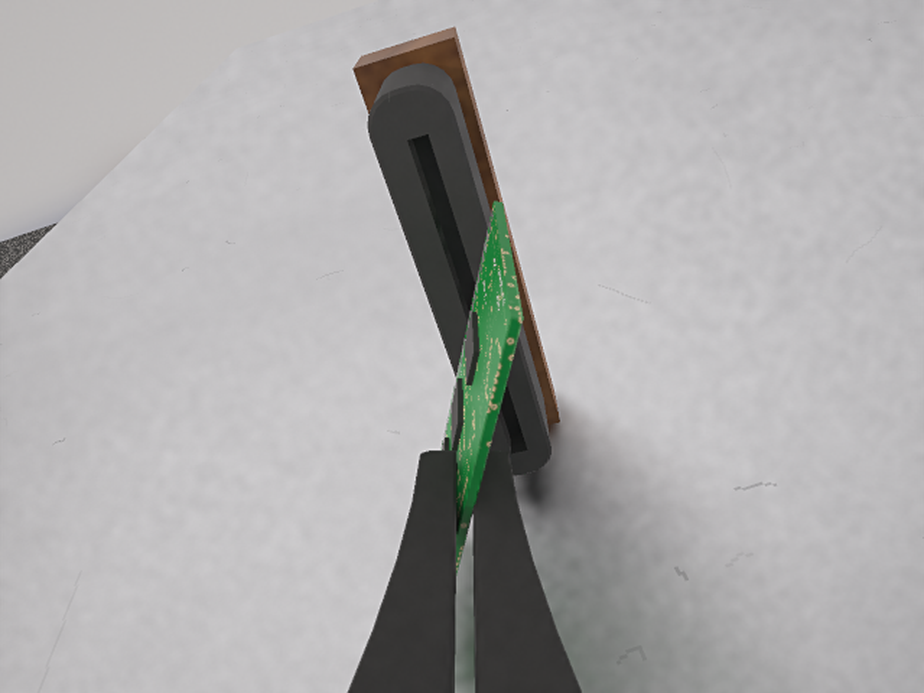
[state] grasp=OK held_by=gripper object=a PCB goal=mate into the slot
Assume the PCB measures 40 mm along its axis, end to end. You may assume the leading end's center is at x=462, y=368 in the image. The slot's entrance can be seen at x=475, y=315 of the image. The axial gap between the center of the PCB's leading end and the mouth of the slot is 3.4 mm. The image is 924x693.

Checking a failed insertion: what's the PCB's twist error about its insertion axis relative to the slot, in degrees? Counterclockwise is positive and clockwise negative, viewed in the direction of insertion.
-26.4°
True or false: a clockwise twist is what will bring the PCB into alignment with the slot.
False
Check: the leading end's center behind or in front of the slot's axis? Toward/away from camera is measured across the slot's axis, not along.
behind
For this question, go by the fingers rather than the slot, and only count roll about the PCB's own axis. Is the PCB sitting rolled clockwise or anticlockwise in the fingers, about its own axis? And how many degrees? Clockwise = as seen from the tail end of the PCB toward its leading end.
10.3° clockwise
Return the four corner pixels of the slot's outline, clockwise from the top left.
x=407, y=140, x=428, y=134, x=527, y=450, x=511, y=453
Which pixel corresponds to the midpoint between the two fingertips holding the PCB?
x=464, y=459
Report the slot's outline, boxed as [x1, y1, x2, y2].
[407, 134, 527, 453]
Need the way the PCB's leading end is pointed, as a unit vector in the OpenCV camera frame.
[-0.02, -0.52, 0.85]
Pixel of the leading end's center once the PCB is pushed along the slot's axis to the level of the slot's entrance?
x=462, y=358
